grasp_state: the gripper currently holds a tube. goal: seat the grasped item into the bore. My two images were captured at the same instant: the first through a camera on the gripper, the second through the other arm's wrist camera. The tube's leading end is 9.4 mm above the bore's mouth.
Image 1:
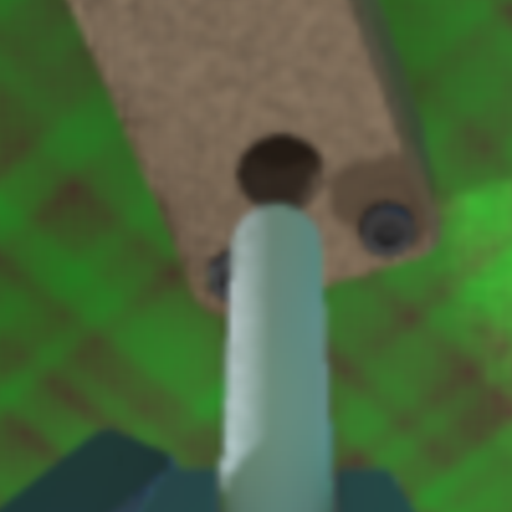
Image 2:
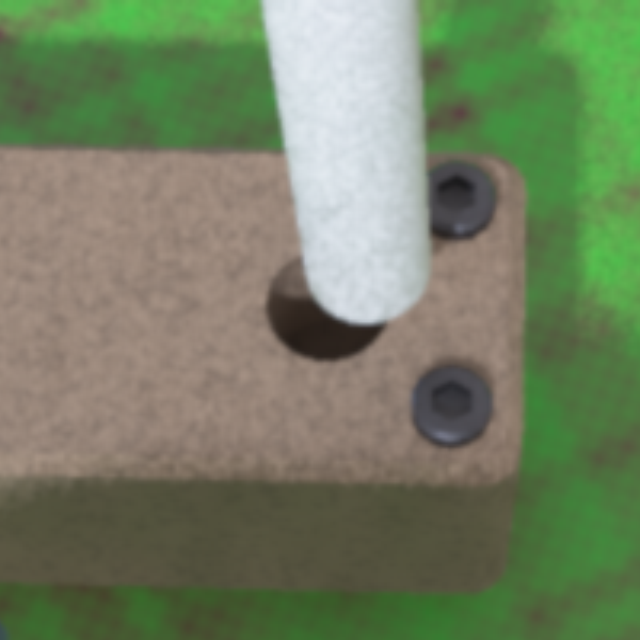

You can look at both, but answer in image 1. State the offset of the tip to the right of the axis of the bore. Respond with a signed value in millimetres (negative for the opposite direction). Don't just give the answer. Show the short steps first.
Tip at [277, 244], bore at [281, 173]
Gap along the axis ≈ 9.4 mm
Pushed straight in, it lands at [276, 204]
Its miss has a component of 5.0 px left
Scale that way ≈ 9.36 px/mm
Offset = 5.0 / 9.36 = 0.5 mm
Answer: -0.5

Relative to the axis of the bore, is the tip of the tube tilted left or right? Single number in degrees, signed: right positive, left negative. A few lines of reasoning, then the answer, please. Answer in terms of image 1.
Tip at [277, 244]
30 mm back along its center line: [277, 387]
If it were straight, that would be at [278, 398]
The difference has a component of 1.1 px left
At about 11.05 px/mm, that's 1.1 / 11.05 = 0.1 mm
Its tail end leans asin(0.1 / 30) = 0° that way
Answer: 0

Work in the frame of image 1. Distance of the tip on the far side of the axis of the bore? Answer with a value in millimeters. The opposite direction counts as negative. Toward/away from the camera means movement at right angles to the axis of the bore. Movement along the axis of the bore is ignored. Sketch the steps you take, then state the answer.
Image 1: tip at [277, 244], bore at [281, 173]
Image 2: tip at [368, 266], bore at [327, 305]
Let g be the gap along the axis, d the offset away from image 1's camera, and s the offset to the right in image 1
s ≈ -0.5 mm
In image 1 it looks 7.4 mm out along the axis: 0.43 g + 0.9 d = 7.4
In image 2 it looks 2.5 mm out along the axis: 0.46 g - 0.37 d + 0.81 s = 2.5
Solving: g = 9.3 mm, d = 3.8 mm
Answer: 3.8

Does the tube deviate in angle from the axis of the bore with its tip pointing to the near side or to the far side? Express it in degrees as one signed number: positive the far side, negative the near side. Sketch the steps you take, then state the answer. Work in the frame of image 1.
Tip at [277, 244]
30 mm back along its center line: [277, 387]
If it were straight, that would be at [278, 398]
The difference has a component of 10.8 px to the near side
At about 9.36 px/mm, that's 10.8 / 9.36 = 1.2 mm
Its tail end leans asin(1.2 / 30) = 2° that way, so its tip points to the far side
Answer: 2
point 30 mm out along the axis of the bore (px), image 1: [283, 312]
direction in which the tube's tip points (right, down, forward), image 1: [0.00, -0.59, 0.81]
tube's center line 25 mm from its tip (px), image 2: [346, 64]
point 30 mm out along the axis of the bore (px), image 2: [312, 82]
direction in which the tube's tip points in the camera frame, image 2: [0.05, 0.27, 0.96]
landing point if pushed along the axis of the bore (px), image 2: [370, 325]
